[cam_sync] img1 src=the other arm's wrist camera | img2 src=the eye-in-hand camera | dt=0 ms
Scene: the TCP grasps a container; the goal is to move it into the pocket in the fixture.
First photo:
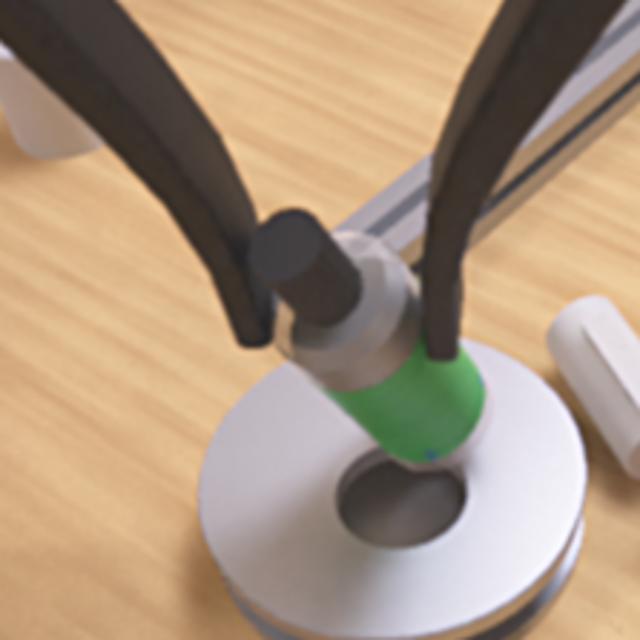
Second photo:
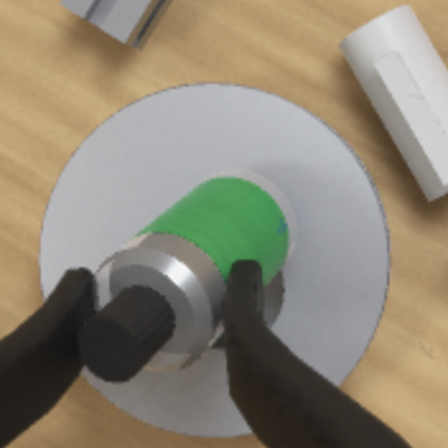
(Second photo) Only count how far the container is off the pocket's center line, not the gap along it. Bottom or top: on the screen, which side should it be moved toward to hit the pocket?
bottom
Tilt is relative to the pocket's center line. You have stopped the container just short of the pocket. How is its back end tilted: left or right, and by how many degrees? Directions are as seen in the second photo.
Left, 15°
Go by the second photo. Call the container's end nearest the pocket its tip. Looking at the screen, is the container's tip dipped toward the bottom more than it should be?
No
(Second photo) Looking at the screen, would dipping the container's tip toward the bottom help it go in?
Yes
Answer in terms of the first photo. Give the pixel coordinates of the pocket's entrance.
(401, 493)
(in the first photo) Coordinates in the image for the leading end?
(439, 418)
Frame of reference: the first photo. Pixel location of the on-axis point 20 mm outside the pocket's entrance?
(388, 414)
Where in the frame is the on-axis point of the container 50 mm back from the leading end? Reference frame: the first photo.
(300, 260)
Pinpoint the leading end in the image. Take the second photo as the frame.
(246, 220)
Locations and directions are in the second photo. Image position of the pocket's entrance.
(223, 289)
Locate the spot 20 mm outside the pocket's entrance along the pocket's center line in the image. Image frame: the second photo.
(205, 301)
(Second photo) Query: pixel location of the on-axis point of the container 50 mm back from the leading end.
(120, 339)
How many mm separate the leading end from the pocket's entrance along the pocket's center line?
4.9 mm
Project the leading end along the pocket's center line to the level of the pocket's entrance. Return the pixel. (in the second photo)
(250, 219)
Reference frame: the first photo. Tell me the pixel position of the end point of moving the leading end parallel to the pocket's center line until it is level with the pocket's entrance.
(441, 436)
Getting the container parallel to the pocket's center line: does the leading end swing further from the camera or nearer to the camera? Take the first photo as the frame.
nearer
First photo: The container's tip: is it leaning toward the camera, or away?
away
